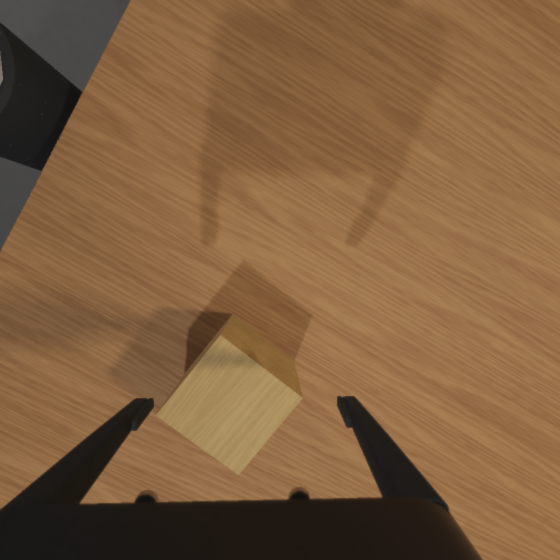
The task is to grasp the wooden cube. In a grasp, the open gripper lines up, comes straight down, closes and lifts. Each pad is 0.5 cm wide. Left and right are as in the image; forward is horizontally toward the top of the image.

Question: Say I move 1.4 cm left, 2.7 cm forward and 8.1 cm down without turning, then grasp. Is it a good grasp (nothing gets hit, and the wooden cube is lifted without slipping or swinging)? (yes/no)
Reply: no

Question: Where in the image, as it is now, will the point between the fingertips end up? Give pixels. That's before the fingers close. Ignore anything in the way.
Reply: (234, 308)

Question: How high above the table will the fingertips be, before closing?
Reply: 2.5 cm

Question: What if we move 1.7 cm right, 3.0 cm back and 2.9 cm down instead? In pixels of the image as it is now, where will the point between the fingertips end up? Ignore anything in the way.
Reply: (280, 427)

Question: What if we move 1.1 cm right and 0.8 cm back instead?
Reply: (271, 417)

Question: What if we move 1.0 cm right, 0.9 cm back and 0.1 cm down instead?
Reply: (269, 418)

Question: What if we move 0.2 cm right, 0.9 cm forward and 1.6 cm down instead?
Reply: (253, 369)
